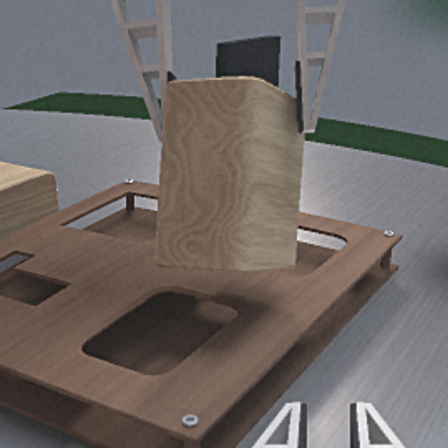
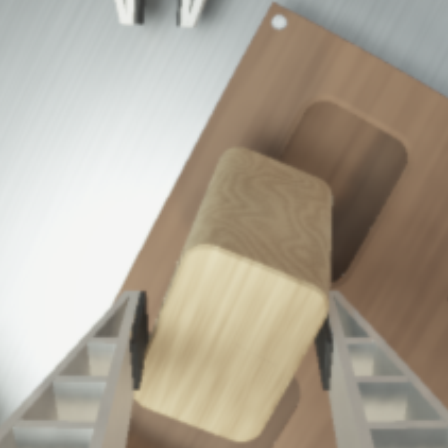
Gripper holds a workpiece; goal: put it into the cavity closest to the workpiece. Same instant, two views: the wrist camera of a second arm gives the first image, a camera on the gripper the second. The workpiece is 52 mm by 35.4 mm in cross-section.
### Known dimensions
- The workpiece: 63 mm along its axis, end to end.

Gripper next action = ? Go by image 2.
Swing the workpiece's rear end 2° to the right and 21° toward the top of the picture, pivoting on its leading end. Twist it 5° clockwise, as seen from its rear end. Move the workpiece 23.4 mm to the right and 12.5 mm toward the top of the picture. Then slide it straight in.

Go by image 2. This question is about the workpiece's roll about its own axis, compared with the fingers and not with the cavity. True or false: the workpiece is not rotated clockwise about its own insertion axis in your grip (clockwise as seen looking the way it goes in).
False

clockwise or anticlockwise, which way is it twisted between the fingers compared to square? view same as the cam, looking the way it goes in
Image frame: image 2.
clockwise
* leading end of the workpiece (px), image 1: [228, 266]
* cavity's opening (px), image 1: [161, 325]
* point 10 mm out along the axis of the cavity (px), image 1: [160, 301]
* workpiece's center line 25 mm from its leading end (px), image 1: [232, 197]
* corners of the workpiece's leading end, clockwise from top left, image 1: [151, 266], [217, 261], [297, 267], [242, 272]
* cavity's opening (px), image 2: [326, 192]
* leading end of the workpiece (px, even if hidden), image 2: [251, 234]
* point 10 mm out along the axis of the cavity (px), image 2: [327, 193]
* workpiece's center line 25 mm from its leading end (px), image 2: [242, 274]
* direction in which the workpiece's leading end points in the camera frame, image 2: [0.12, -0.53, 0.84]
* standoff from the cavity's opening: 17.7 mm
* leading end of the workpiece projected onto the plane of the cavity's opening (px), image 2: [254, 229]
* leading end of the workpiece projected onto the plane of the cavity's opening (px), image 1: [228, 309]

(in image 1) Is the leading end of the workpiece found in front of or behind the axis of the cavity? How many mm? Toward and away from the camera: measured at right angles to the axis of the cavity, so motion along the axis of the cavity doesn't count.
behind, 9.9 mm

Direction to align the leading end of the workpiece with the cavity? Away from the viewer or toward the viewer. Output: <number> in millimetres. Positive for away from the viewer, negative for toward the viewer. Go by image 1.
-9.9
